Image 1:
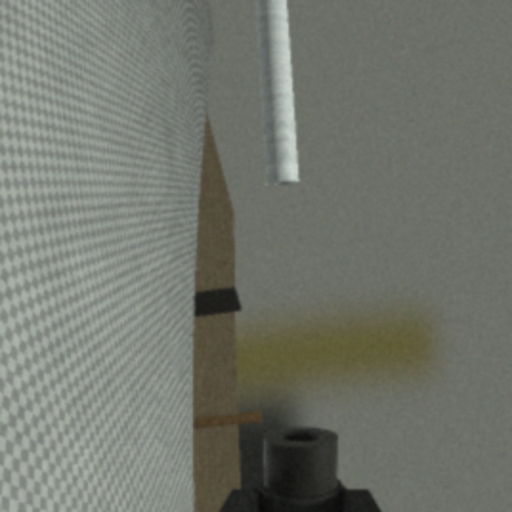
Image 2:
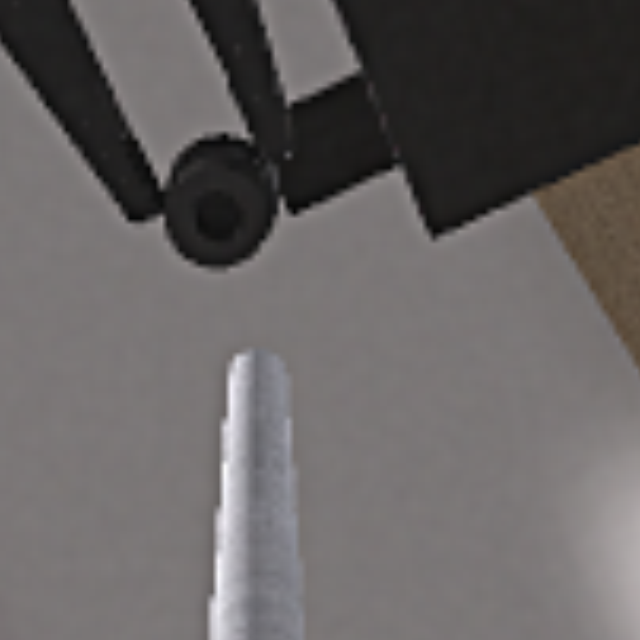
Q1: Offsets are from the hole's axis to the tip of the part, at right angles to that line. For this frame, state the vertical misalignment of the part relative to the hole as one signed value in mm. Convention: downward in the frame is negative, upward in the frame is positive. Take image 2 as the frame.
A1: -8 mm
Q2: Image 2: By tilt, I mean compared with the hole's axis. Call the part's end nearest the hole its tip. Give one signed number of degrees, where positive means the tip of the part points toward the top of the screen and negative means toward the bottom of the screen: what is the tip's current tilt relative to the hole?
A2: -5
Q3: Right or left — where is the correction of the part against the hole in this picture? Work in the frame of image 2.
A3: Left
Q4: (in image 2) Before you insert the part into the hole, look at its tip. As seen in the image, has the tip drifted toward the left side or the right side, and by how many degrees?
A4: The left side, 2 degrees
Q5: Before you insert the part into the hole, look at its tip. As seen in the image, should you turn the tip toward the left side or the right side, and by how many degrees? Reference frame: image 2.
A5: The right side, 2 degrees
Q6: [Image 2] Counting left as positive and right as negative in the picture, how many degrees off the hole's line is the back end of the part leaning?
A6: -2°
